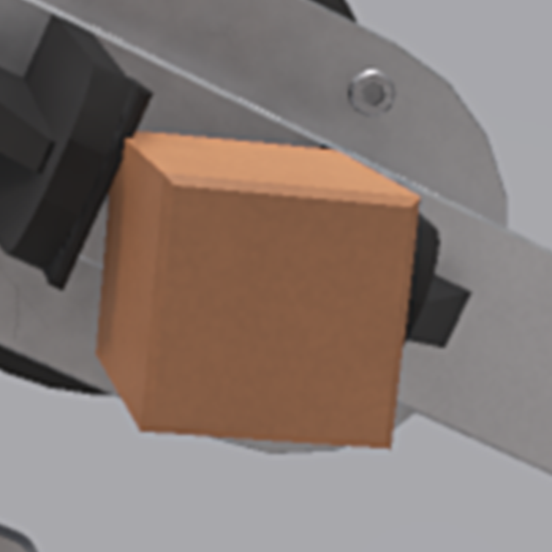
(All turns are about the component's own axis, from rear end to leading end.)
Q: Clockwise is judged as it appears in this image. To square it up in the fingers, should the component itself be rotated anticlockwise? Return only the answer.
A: No

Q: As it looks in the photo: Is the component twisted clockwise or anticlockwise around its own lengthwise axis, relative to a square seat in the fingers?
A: Anticlockwise

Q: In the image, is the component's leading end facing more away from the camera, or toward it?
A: Toward

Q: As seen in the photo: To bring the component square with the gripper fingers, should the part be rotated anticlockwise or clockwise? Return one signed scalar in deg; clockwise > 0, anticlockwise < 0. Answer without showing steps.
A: 19.8

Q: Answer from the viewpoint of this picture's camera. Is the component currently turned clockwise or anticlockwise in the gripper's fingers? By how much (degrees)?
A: Anticlockwise, 19.8 deg
